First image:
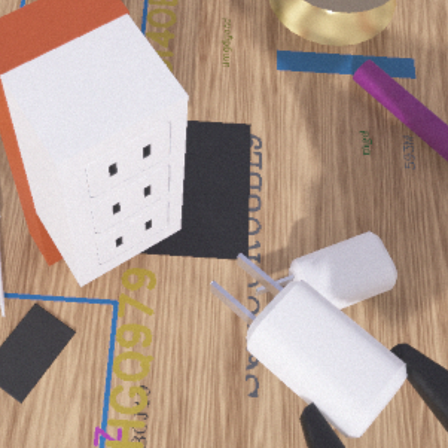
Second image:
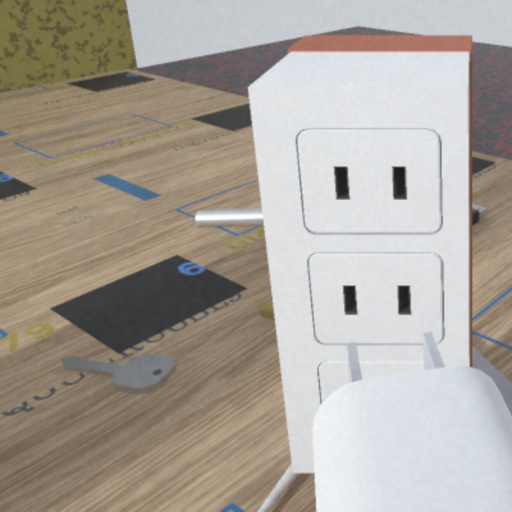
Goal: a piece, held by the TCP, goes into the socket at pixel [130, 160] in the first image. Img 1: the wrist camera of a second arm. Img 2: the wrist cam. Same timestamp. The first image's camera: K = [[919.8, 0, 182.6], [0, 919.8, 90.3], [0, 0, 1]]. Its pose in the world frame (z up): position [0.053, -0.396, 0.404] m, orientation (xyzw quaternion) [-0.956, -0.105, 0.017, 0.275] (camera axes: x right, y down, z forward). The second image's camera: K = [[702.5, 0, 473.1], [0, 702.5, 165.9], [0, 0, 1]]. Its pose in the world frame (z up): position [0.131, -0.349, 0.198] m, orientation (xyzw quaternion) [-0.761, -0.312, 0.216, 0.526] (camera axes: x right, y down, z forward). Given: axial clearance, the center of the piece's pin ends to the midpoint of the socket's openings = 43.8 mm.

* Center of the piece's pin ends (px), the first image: [225, 271]
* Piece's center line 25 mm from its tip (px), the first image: [285, 323]
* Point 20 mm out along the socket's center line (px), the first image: [162, 208]
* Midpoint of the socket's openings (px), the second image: [370, 183]
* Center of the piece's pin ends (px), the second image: [390, 352]
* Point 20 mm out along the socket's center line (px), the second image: [356, 222]
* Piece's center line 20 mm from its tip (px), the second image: [409, 427]
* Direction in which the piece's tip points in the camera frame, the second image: [-0.25, -0.29, 0.93]
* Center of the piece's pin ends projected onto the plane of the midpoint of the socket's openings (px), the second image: [411, 236]
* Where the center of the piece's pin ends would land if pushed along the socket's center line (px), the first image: [152, 166]

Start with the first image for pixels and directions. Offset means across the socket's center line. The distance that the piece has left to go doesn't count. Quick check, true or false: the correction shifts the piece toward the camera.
True

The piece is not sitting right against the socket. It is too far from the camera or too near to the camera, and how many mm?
Too far from the camera, by 14.8 mm.

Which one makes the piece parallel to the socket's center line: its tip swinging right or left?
Right

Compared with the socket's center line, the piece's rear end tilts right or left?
Right

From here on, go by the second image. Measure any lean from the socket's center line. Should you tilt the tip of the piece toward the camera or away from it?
toward

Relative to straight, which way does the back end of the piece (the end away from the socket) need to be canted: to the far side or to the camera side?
Far side

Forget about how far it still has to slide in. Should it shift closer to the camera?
Yes
